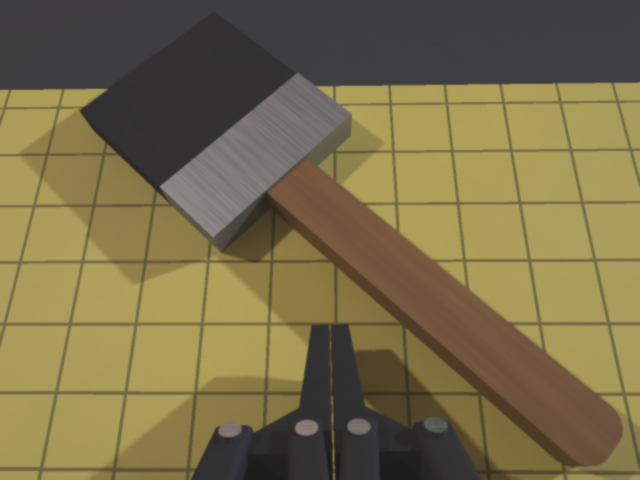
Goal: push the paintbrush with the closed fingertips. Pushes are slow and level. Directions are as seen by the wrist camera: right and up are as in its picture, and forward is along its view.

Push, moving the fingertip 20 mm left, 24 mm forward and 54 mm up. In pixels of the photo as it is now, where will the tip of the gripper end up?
[269, 174]

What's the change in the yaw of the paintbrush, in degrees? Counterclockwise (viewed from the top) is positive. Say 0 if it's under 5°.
0
